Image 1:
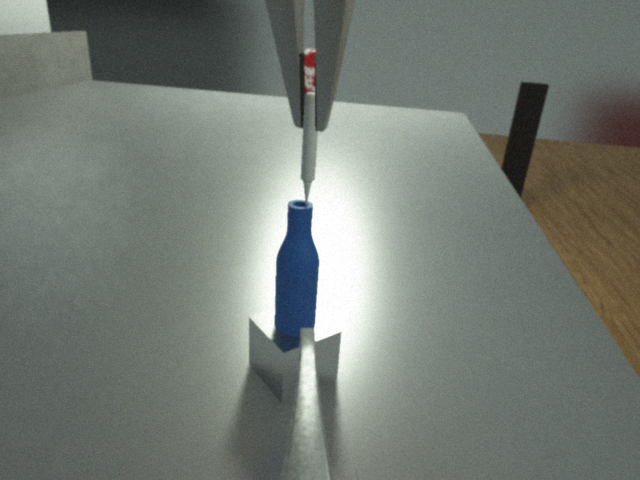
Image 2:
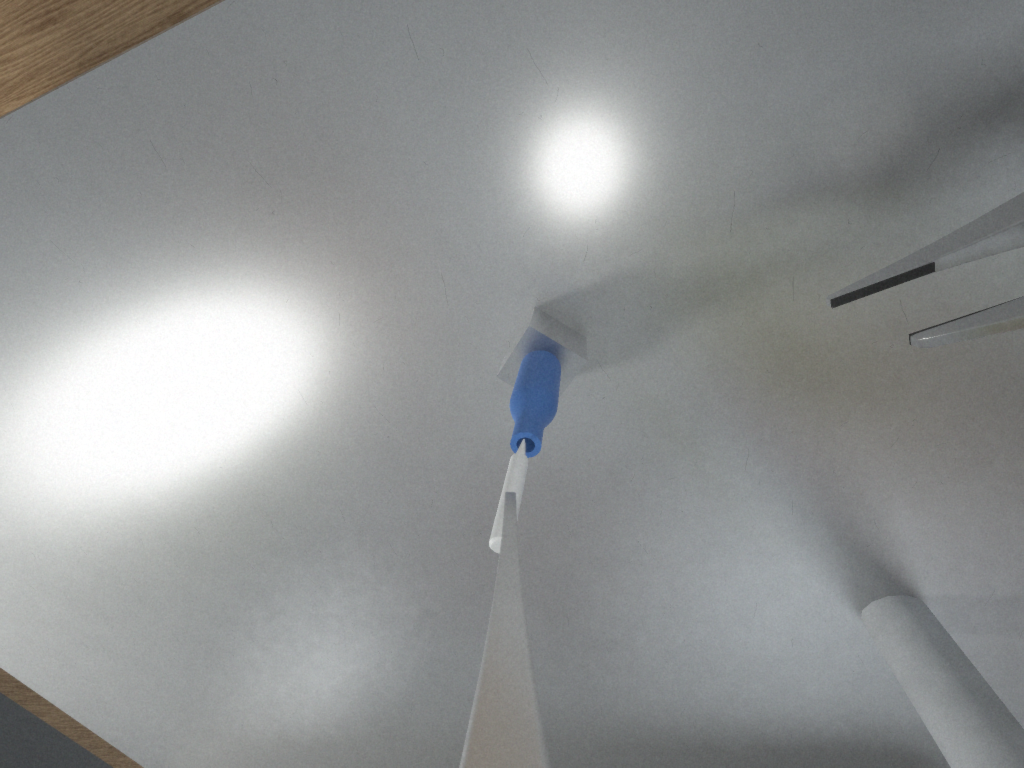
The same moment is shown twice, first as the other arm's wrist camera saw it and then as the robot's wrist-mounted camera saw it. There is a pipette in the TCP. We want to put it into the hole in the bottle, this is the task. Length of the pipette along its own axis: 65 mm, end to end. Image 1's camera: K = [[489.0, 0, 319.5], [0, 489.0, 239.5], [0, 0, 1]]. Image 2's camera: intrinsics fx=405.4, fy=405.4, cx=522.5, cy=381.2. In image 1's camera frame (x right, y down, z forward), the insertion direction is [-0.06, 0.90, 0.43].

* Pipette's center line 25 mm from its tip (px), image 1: (308, 164)
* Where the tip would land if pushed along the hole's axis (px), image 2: (524, 439)
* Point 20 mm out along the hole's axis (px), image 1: (302, 172)
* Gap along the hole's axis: 0.2 mm

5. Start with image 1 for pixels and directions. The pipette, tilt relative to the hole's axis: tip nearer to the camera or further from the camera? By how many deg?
Nearer, 0.5°
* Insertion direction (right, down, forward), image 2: [0.12, -0.46, 0.88]
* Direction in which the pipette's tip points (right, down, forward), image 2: [0.13, -0.46, 0.88]
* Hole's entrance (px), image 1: (300, 204)
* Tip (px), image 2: (524, 439)

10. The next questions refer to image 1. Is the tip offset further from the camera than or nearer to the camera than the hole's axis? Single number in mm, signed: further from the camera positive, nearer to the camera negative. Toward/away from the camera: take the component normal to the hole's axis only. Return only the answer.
-0.7
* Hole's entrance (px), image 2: (525, 445)
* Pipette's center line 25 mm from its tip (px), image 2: (516, 473)
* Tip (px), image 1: (306, 204)
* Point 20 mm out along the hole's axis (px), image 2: (520, 471)
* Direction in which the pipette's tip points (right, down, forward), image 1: [-0.07, 0.91, 0.42]

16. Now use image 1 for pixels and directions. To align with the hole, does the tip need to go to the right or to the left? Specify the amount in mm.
Left, 3.4 mm

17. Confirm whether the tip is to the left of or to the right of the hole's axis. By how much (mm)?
Right, 3.4 mm
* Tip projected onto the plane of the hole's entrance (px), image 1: (306, 204)
